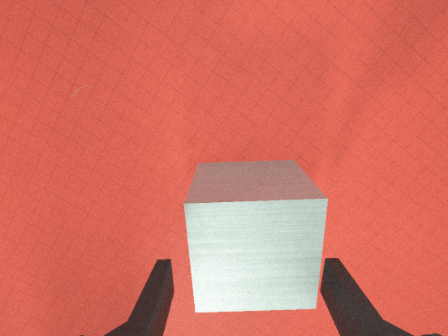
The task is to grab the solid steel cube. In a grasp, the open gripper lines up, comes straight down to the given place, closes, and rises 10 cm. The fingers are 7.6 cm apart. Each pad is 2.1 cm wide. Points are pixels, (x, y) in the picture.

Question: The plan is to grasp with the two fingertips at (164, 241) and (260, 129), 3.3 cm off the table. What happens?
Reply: It slips out as the fingers close.
